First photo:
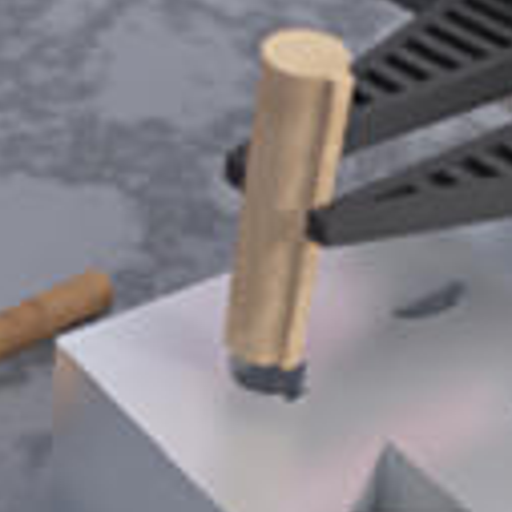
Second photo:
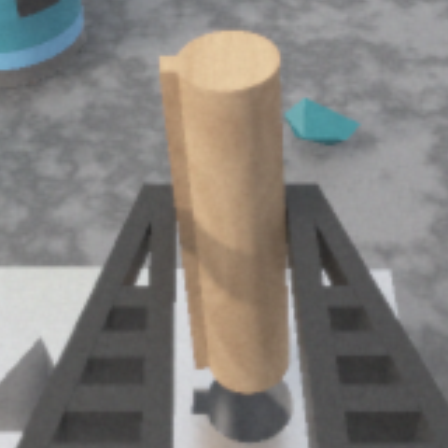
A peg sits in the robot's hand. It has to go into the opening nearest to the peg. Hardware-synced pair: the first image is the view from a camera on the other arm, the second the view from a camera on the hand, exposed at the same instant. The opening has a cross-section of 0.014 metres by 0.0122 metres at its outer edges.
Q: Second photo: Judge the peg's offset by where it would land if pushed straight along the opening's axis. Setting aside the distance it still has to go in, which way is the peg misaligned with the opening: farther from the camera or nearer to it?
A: Farther
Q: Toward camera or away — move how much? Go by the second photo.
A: 2 mm toward the camera.
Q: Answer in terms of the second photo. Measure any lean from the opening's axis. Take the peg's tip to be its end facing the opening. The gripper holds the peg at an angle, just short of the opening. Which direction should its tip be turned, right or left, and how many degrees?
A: Left, 3 degrees
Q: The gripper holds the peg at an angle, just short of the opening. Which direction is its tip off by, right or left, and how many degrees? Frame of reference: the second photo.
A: Right, 3 degrees
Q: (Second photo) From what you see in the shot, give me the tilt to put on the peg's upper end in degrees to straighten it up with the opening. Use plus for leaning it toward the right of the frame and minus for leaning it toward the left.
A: 3°
